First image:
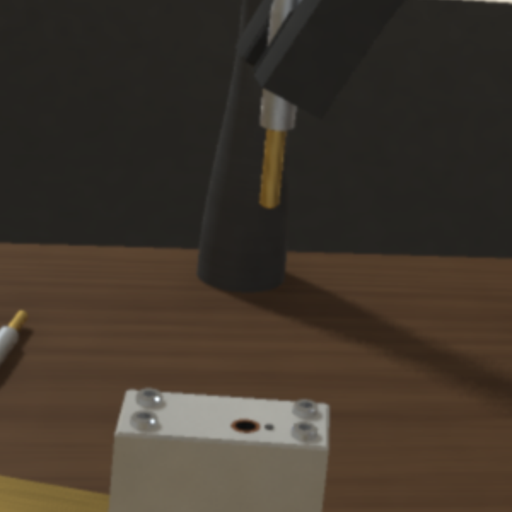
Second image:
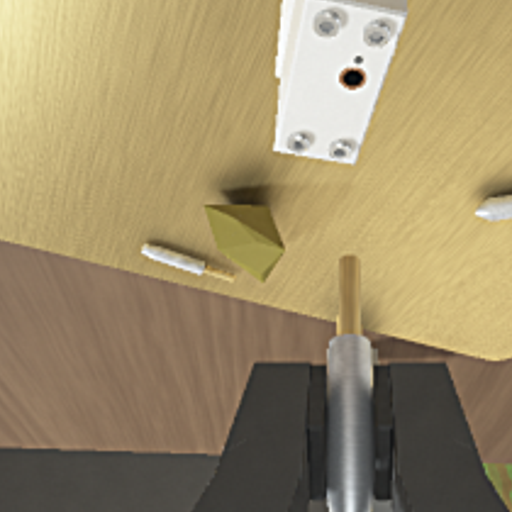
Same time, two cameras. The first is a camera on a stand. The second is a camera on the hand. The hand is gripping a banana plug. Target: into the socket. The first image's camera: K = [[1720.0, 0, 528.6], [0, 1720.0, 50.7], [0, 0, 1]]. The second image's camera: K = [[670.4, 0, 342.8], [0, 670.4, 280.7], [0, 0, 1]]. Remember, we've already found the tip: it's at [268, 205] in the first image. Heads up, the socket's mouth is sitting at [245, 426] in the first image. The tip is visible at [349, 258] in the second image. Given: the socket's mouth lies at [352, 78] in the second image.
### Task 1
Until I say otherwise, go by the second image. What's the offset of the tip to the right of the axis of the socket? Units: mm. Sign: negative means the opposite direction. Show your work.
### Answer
Tip at [349, 258], socket at [352, 78]
Gap along the axis ≈ 51.3 mm
Pushed straight in, it lands at [349, 76]
Its miss has a component of 3.6 px left
Scale that way ≈ 4.4 px/mm
Offset = 3.6 / 4.4 = 0.8 mm
=> -0.8
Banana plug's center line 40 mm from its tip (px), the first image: [287, 24]
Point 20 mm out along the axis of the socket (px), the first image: [254, 342]
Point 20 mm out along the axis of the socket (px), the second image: [353, 140]
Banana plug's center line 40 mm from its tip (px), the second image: [350, 473]
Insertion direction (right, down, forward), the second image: [0.00, -0.82, 0.57]
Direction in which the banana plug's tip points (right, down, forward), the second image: [0.00, -0.82, 0.57]
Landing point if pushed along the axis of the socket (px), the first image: [247, 424]
